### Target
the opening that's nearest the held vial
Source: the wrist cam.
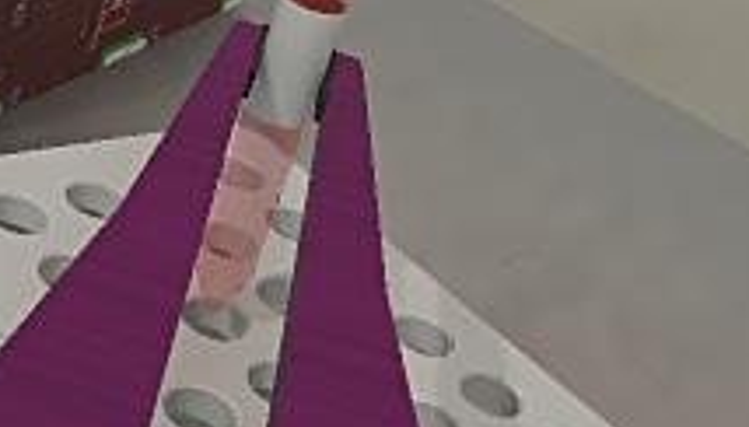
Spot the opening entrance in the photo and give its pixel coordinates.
[215, 317]
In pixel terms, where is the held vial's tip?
[210, 310]
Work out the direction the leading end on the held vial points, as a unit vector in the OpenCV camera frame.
[-0.31, 0.89, 0.34]
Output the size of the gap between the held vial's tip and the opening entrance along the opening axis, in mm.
3
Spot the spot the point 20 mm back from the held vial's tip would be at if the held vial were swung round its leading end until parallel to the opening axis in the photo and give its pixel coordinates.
[251, 197]
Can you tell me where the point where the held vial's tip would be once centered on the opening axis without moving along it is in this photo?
[221, 300]
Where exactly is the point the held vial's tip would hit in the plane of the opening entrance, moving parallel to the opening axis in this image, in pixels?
[203, 327]
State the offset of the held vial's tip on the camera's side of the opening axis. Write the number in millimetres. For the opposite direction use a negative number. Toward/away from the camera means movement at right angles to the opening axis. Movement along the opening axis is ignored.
3
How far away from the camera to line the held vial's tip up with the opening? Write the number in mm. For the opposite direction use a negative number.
3
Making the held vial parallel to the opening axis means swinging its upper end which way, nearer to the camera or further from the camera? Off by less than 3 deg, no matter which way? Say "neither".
neither
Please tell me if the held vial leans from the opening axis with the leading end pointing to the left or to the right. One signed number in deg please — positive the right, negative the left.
1
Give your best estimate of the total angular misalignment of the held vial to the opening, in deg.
2
